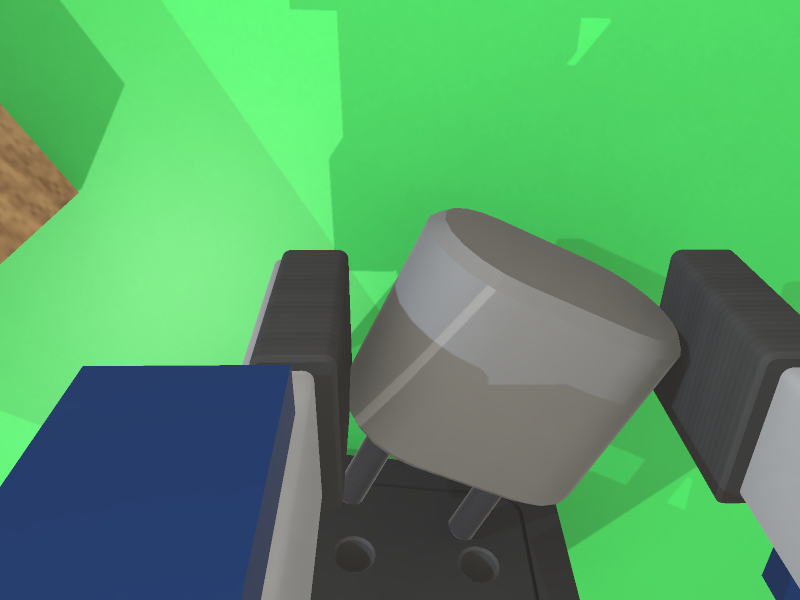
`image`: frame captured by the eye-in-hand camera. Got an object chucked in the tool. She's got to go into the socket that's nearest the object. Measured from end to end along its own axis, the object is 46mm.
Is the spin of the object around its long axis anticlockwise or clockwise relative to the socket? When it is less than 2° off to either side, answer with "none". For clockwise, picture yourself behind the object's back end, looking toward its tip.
none

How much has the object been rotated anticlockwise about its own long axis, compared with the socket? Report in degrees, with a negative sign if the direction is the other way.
+1

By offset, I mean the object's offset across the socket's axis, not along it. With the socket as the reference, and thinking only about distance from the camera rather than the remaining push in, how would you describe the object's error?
Further from the camera than the target

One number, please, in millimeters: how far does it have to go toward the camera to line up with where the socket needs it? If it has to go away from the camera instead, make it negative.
+5 mm

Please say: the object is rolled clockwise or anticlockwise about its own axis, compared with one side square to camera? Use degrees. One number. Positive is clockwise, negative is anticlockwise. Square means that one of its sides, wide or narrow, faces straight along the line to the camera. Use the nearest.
-26

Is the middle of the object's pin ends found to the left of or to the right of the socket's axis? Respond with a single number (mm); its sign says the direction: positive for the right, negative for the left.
-3

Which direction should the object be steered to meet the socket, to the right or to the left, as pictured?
It should be steered to the right.

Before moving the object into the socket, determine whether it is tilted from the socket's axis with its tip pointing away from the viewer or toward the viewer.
toward

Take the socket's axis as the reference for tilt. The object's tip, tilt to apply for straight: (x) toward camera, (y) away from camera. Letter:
y

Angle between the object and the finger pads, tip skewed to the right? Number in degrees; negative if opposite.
-25

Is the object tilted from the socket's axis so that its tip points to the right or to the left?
left

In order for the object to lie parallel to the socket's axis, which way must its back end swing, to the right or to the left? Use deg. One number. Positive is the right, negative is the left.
-17
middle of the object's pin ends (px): (405, 513)
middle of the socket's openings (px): (416, 559)
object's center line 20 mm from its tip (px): (465, 420)
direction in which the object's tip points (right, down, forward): [-0.44, 0.80, 0.42]
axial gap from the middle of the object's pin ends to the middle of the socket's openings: 4 mm
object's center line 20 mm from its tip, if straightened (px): (424, 415)
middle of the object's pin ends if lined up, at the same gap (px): (420, 543)
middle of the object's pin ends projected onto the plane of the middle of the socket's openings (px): (401, 529)
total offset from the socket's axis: 6 mm
